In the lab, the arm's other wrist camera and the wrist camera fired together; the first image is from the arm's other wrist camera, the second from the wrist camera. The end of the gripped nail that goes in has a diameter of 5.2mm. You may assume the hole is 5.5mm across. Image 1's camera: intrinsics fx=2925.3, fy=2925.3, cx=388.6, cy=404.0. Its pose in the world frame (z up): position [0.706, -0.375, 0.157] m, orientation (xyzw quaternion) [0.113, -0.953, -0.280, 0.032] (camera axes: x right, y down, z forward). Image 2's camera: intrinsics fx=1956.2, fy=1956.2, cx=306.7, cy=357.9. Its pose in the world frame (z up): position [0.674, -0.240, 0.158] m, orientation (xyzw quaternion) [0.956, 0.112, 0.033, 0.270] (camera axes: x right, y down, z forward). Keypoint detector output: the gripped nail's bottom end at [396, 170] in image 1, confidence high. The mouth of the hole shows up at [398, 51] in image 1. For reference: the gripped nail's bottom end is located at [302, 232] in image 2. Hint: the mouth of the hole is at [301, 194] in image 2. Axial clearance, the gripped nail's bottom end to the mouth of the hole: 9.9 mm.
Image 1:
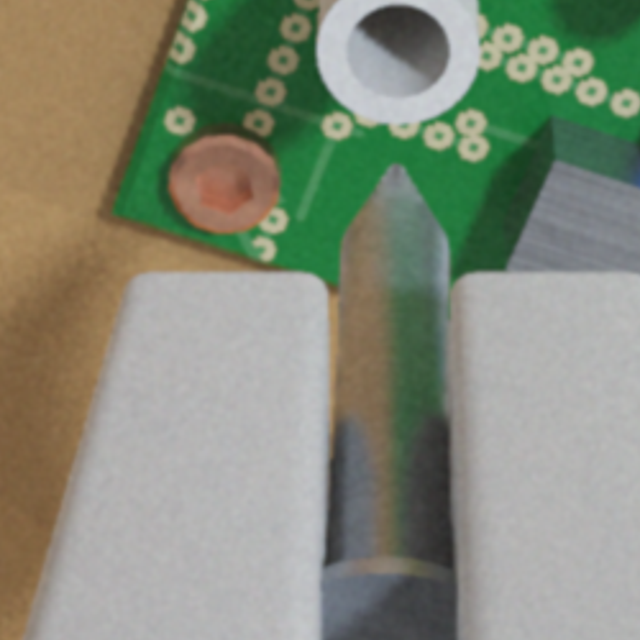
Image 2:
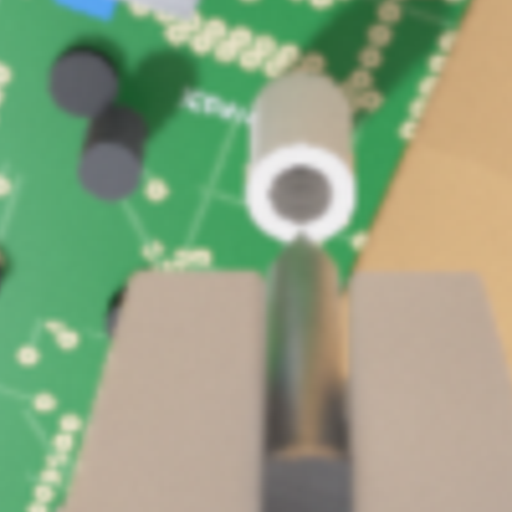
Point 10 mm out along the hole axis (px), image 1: [398, 139]
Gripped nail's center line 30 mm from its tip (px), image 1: [389, 530]
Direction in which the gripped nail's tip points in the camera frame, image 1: [0.01, -0.57, 0.82]
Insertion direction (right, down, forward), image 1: [0.00, -0.54, 0.84]
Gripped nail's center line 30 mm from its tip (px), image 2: [307, 444]
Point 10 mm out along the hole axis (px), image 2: [301, 254]
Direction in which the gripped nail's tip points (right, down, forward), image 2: [-0.01, -0.50, 0.87]
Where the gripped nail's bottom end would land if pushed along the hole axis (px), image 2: [302, 174]
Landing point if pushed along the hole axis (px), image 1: [396, 82]
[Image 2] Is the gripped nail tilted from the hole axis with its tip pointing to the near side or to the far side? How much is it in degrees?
Far side, 2 deg
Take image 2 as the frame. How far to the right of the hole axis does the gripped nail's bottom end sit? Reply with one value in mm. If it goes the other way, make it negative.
0
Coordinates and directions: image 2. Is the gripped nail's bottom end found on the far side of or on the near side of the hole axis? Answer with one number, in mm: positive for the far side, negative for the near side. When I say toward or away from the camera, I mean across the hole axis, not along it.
-2
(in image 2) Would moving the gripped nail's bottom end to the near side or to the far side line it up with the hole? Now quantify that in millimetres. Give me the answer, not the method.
Far side, 2 mm
